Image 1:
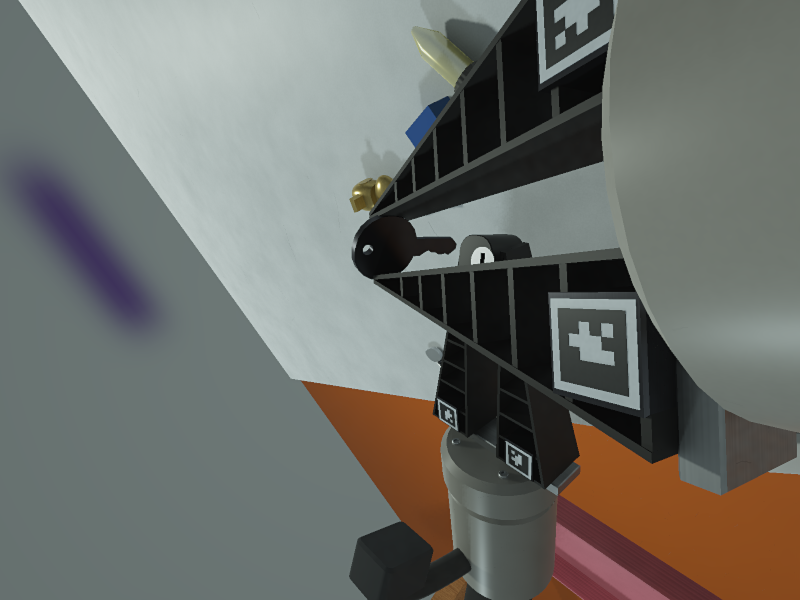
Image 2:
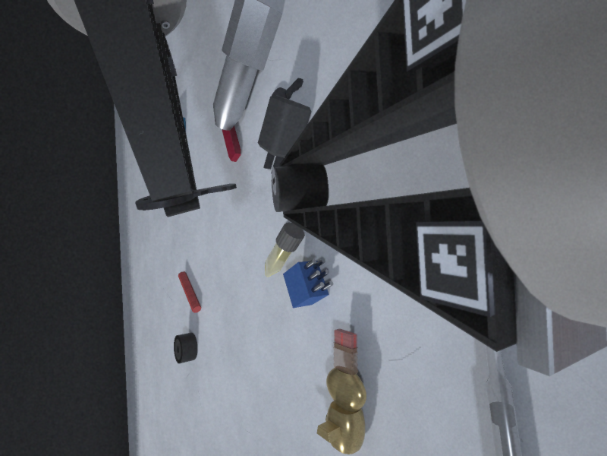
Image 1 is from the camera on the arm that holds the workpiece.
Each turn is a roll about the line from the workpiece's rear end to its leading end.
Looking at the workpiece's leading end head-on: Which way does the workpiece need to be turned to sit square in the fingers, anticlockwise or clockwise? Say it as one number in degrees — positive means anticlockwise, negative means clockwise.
-30

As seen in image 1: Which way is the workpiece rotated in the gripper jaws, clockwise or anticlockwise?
Clockwise

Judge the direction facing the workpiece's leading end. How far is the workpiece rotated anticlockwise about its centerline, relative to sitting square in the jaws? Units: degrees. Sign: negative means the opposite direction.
30
